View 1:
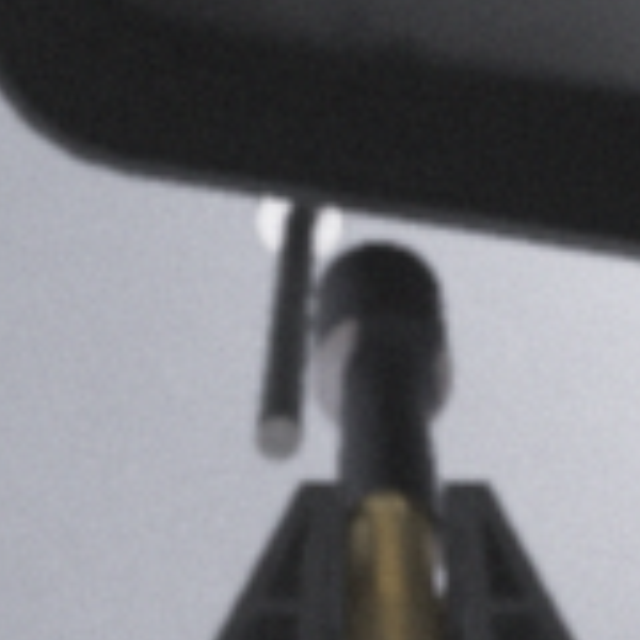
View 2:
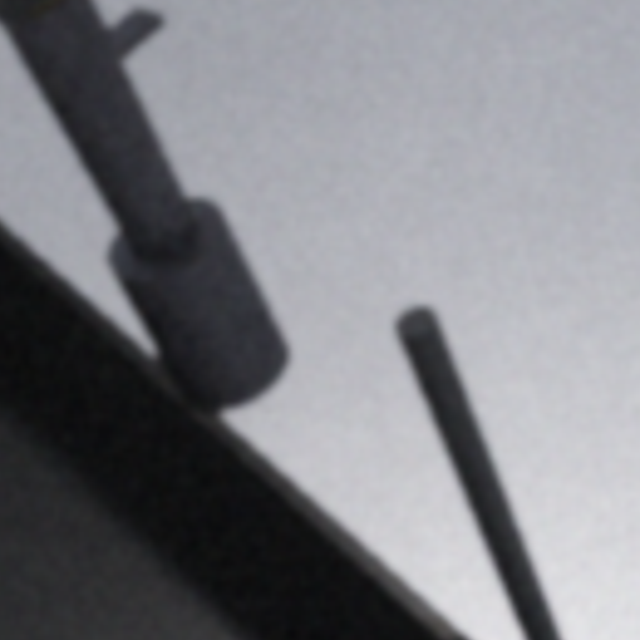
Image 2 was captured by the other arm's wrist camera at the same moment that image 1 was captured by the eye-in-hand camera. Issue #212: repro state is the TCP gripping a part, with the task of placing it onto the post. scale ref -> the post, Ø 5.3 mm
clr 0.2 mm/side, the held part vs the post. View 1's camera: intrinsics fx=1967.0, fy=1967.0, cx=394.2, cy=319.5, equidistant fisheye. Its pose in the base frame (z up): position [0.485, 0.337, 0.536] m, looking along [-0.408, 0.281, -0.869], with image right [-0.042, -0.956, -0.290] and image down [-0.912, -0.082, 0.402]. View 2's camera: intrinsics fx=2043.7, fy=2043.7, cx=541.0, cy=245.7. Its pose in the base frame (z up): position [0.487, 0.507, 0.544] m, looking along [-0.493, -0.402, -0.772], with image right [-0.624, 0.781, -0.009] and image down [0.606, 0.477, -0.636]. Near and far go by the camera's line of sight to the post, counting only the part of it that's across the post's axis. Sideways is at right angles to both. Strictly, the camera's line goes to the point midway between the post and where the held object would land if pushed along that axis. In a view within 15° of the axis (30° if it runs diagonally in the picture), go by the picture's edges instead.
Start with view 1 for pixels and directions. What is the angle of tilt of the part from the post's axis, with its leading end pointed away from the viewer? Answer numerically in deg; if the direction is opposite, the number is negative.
1

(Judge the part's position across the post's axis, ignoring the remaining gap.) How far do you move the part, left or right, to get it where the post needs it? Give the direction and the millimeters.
10 mm left

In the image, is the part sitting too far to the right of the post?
Yes

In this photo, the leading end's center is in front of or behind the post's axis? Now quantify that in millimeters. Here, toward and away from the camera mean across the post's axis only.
18 mm in front

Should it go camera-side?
No.

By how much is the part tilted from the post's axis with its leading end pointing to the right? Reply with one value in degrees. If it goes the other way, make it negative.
-1

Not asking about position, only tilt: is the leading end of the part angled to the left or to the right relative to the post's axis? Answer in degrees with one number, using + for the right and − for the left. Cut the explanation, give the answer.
-1
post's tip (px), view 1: [278, 440]
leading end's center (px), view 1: [378, 299]
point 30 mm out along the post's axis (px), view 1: [264, 582]
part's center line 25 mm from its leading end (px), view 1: [383, 400]
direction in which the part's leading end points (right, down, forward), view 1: [-0.03, -0.38, 0.92]
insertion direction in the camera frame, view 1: [-0.01, -0.40, 0.92]
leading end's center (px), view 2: [235, 371]
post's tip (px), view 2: [415, 321]
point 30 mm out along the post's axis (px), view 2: [331, 113]
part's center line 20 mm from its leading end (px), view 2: [166, 238]
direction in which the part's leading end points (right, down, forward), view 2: [0.27, 0.74, 0.62]
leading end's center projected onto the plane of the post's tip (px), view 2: [243, 388]
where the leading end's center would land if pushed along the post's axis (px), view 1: [378, 289]
